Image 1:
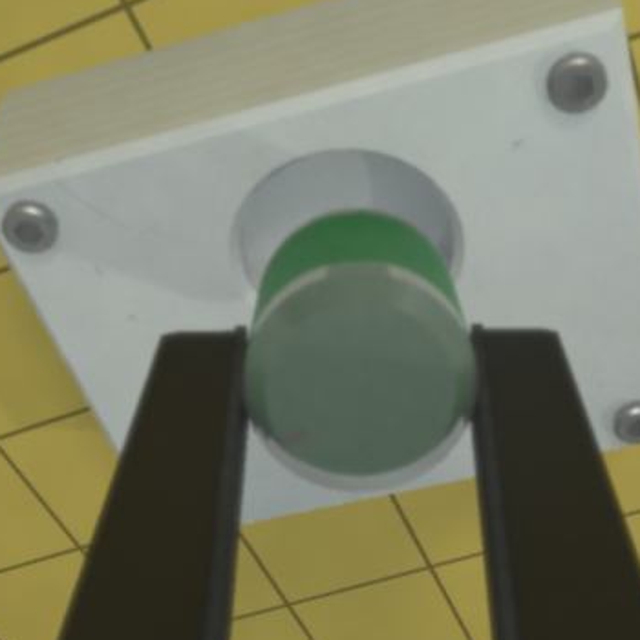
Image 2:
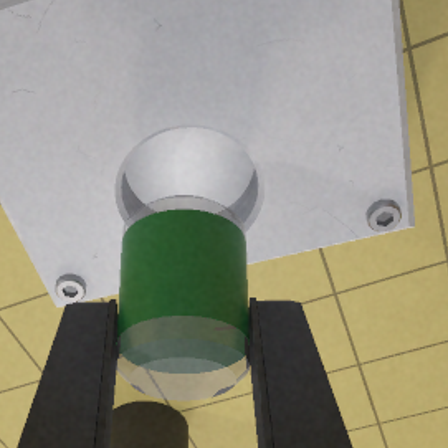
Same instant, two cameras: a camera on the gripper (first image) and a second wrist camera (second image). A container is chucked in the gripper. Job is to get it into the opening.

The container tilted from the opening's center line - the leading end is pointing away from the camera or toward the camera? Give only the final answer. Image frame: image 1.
Away
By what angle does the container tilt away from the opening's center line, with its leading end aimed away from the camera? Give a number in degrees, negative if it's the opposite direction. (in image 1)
19.5
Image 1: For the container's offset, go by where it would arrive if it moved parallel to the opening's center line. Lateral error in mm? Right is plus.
1 mm
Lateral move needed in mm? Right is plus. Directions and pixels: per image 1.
-1 mm
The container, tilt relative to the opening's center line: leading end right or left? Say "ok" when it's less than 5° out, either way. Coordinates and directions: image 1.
ok
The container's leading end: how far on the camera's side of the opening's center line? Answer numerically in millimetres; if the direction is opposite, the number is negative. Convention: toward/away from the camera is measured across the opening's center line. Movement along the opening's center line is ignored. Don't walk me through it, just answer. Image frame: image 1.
0
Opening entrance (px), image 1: (346, 254)
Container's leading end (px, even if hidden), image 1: (355, 299)
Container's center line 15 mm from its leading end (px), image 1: (358, 345)
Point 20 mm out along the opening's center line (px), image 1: (345, 369)
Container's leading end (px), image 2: (184, 225)
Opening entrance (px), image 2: (189, 194)
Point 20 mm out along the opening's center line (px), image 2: (190, 267)
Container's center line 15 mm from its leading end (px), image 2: (183, 305)
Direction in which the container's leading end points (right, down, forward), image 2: [0.02, -0.92, 0.40]
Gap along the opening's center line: 9 mm
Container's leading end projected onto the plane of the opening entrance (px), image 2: (183, 195)
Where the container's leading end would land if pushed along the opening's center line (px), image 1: (355, 252)
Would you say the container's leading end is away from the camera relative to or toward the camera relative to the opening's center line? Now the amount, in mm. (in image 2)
0 mm
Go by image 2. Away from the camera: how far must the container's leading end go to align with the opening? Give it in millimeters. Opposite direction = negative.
0
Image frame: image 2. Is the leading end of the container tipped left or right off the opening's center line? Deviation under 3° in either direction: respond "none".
none
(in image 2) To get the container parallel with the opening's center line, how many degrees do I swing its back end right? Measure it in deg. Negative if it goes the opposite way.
1.0
